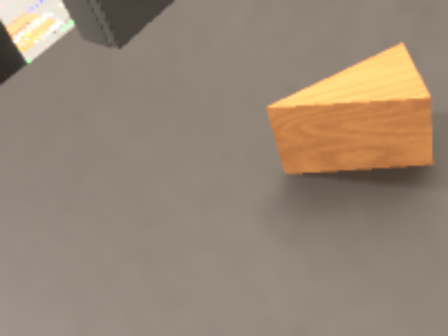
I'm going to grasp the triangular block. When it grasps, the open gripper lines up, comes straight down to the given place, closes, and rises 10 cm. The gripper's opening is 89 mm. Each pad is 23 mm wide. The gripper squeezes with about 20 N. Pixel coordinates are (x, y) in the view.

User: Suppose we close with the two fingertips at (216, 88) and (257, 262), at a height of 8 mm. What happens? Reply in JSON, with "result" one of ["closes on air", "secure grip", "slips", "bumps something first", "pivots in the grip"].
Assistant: {"result": "closes on air"}
